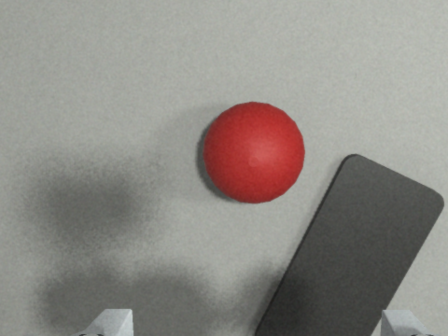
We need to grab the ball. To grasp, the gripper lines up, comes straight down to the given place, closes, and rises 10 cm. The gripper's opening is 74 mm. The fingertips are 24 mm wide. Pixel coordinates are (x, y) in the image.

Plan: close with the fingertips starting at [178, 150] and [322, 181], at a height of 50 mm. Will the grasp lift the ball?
No.
